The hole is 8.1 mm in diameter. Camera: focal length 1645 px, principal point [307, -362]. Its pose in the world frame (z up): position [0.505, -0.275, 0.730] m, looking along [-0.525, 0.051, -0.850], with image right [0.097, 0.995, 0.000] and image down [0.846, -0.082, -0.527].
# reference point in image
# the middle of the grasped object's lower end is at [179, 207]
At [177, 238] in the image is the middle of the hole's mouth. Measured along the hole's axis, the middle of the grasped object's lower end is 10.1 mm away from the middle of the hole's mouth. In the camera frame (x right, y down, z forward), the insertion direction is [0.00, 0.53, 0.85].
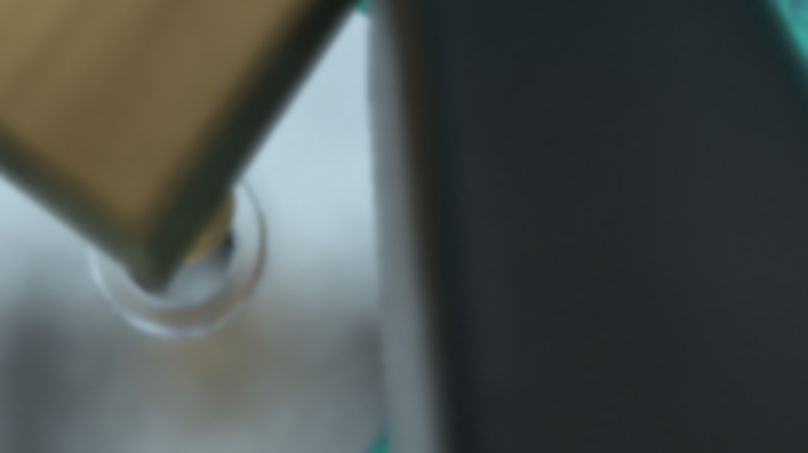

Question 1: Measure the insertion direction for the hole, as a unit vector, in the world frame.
[0.00, 0.00, -1.00]
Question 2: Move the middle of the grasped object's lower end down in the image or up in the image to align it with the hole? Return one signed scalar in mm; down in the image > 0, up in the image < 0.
-0.1
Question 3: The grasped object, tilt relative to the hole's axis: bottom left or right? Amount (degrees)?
0°
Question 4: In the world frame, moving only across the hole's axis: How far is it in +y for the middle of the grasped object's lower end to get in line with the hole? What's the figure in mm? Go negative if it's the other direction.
-0.8
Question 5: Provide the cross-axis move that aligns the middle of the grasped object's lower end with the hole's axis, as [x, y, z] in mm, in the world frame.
[-0.2, -0.8, 0.0]
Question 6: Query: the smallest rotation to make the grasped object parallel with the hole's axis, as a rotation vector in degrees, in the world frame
[0, 0, 0]
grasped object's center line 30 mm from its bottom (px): [138, 65]
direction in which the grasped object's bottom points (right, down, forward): [0.00, 0.53, 0.85]
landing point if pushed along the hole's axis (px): [188, 240]
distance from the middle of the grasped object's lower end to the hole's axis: 0.8 mm
